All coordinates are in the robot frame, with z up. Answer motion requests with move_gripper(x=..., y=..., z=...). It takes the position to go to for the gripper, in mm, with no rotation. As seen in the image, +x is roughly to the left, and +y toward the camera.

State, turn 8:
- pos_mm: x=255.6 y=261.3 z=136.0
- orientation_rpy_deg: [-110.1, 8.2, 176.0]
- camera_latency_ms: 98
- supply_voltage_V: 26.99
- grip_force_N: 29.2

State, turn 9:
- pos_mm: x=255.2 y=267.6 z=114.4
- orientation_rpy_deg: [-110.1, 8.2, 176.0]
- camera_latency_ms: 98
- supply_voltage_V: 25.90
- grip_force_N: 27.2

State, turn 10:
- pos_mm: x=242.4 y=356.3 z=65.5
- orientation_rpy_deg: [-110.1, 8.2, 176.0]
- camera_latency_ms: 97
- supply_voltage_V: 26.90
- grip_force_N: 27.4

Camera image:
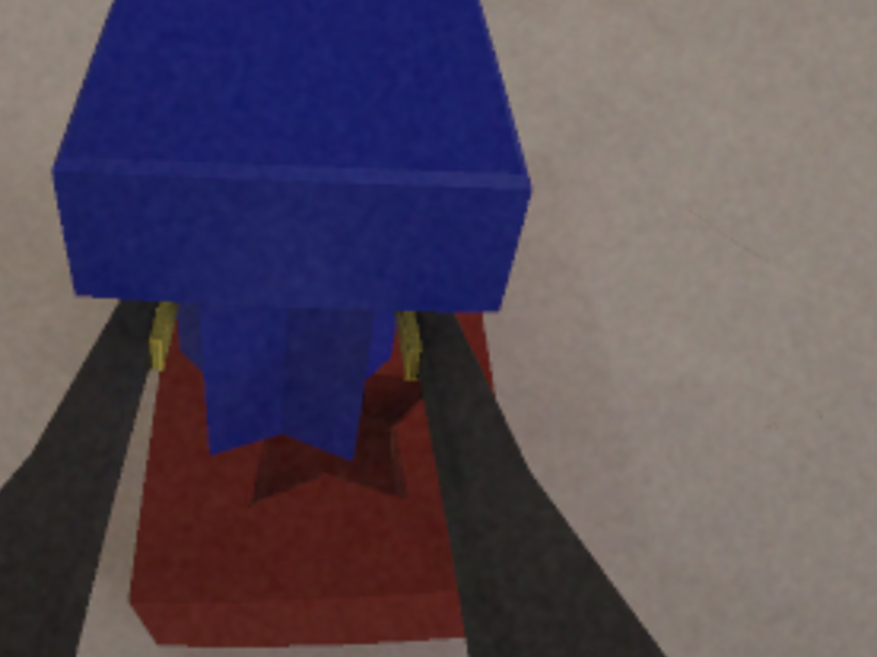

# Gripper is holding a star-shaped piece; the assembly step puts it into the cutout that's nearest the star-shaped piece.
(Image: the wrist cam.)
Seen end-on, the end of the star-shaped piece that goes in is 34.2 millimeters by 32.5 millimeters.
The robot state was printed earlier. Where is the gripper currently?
x=242.4 y=356.3 z=65.5

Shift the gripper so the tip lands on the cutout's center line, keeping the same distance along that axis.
move_gripper(x=237.1, y=348.4, z=65.5)

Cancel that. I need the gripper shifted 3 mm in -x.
move_gripper(x=239.4, y=356.3, z=65.5)
